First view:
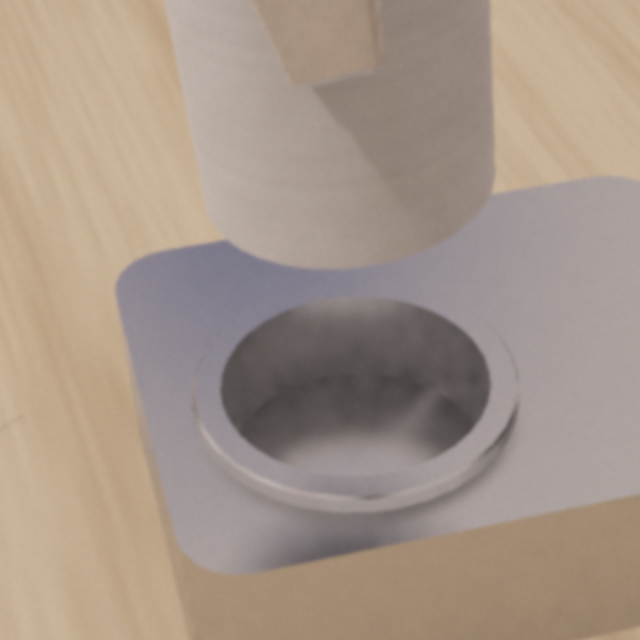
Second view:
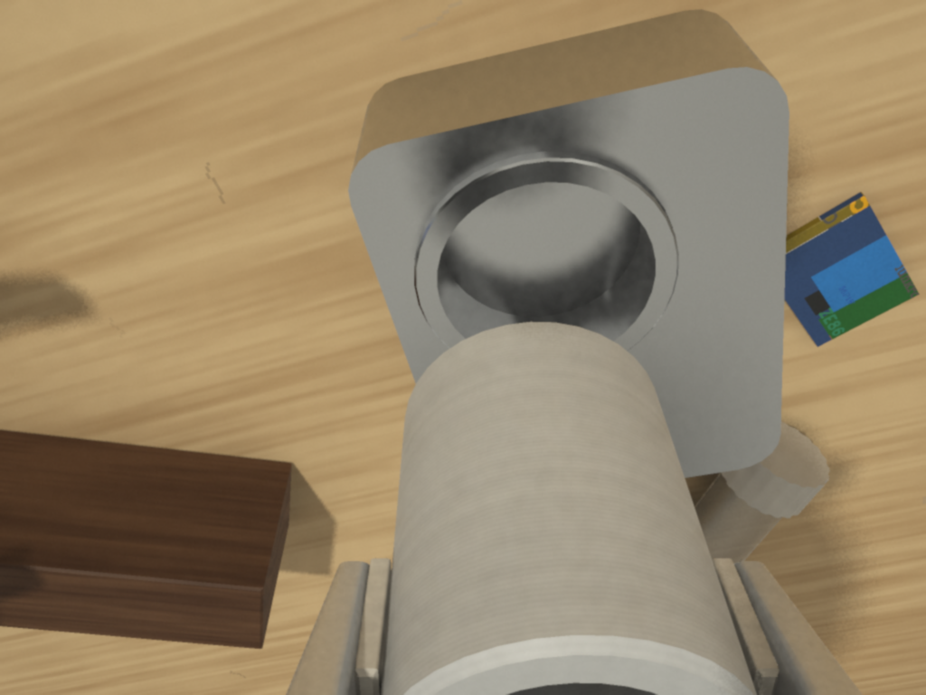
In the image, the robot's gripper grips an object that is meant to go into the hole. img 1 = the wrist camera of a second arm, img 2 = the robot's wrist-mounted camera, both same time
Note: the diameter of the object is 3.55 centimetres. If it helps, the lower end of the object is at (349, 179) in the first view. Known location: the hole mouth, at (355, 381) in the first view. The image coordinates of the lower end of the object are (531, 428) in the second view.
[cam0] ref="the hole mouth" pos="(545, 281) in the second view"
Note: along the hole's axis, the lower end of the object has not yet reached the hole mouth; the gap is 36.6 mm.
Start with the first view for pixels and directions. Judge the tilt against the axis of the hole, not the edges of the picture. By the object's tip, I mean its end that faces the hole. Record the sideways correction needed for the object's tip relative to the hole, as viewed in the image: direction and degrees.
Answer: Left, 4°

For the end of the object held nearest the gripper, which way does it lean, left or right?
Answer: left

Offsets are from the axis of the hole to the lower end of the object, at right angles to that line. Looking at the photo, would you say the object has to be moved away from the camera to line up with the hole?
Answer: Yes

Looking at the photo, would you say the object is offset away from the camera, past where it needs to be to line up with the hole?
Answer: No

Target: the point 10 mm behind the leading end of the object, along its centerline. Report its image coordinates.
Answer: (340, 105)

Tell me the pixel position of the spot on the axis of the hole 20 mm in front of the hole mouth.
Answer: (352, 265)

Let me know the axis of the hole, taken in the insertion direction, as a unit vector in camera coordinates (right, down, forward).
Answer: [0.02, 0.67, 0.74]

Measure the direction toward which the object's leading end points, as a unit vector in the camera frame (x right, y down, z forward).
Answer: [0.09, 0.67, 0.74]

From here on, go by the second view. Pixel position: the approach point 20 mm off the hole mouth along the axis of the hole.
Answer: (556, 353)

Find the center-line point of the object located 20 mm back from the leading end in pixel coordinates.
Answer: (544, 538)

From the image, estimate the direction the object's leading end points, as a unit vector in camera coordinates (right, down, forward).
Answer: [0.00, -0.57, 0.82]

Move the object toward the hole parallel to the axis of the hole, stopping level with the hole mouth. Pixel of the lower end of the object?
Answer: (517, 280)

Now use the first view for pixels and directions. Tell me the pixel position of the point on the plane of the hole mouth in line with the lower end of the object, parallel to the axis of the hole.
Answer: (355, 404)

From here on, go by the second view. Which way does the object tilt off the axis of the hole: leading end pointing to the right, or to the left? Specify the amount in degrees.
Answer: 1° left

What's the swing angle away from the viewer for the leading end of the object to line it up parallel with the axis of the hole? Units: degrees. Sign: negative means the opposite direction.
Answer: -4
